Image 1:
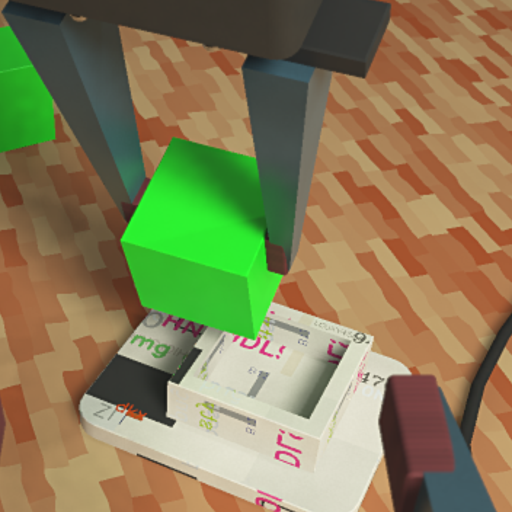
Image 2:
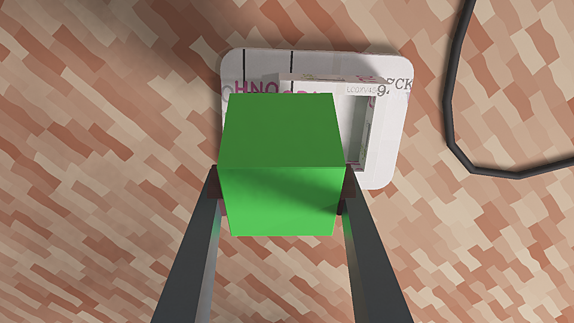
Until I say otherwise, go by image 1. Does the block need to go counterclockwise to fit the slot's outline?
No

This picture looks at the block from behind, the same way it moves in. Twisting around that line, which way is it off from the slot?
Counterclockwise.

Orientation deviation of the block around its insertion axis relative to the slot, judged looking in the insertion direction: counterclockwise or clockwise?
counterclockwise

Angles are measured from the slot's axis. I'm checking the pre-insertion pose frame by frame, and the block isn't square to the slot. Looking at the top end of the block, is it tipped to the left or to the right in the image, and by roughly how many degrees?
To the left, about 7°

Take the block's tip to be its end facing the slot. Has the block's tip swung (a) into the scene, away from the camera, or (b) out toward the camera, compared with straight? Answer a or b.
a

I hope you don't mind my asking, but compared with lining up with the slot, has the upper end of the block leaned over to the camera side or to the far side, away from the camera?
Camera side

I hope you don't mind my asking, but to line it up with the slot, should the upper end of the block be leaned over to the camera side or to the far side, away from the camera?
Far side

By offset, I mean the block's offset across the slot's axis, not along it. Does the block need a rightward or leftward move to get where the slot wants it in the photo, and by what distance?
Rightward, 22.4 mm

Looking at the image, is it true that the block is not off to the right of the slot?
Yes

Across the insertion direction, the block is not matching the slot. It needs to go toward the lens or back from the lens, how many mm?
Toward the lens, 17.9 mm.

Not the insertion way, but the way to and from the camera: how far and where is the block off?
17.9 mm too far from the camera
